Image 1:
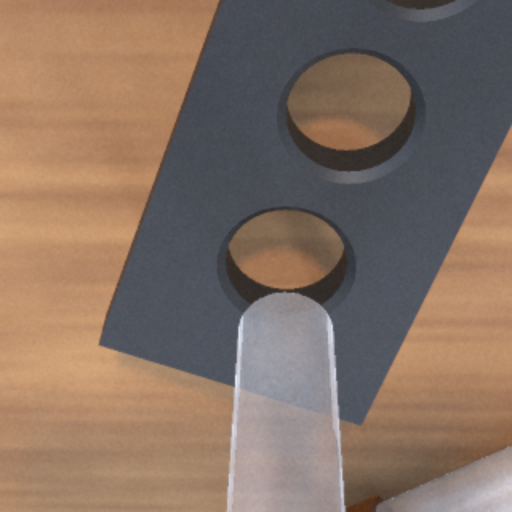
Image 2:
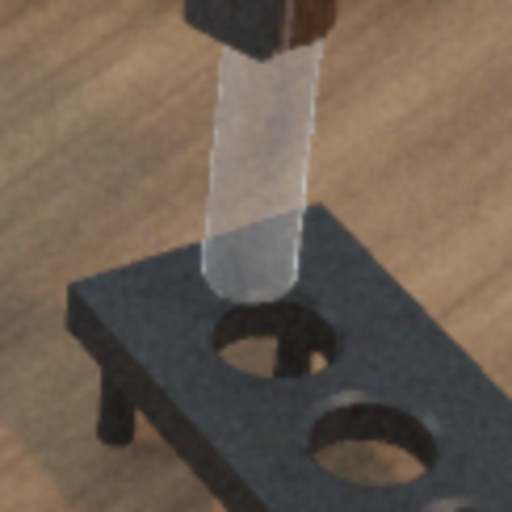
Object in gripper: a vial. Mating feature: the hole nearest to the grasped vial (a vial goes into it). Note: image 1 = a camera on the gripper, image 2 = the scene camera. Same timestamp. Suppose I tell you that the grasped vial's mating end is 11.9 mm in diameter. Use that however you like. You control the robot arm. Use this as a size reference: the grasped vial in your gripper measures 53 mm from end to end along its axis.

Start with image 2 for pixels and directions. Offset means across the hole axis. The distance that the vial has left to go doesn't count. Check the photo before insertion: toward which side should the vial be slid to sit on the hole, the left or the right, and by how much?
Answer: The right, 4 mm
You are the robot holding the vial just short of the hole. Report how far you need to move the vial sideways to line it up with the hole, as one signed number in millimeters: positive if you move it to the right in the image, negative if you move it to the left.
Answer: +4 mm
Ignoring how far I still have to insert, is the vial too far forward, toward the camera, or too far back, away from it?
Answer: It's too far back.
